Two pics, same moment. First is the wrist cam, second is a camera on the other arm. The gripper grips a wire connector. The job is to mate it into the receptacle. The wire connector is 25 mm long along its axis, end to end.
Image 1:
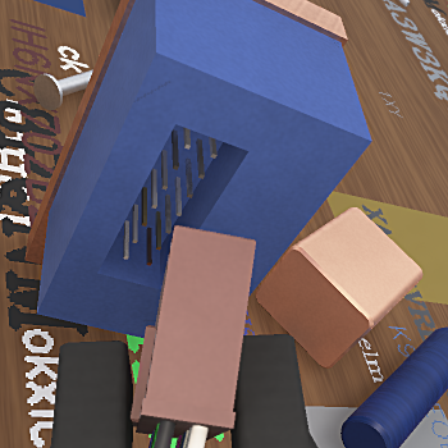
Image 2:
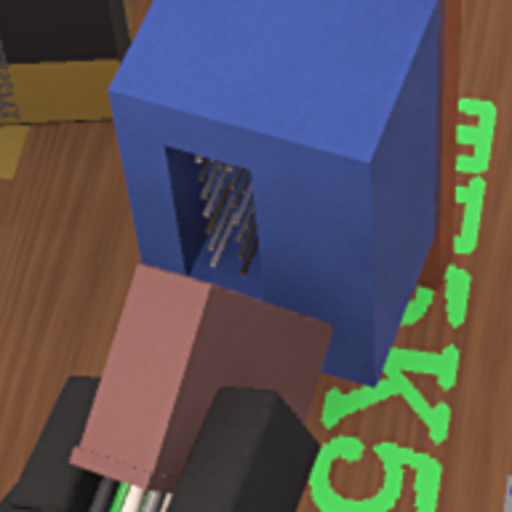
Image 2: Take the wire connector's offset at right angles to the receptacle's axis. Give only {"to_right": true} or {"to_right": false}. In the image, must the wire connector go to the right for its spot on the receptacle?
{"to_right": false}
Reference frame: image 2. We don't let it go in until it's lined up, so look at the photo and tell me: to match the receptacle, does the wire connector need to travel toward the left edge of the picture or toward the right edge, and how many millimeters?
Toward the left edge, 6.2 mm
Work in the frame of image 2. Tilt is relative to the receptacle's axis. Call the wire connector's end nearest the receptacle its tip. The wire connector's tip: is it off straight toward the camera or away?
Toward, by 26°.
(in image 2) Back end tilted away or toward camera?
away
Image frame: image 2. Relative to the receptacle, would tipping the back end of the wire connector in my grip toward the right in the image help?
No
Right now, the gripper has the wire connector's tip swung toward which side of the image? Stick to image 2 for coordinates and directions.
Left
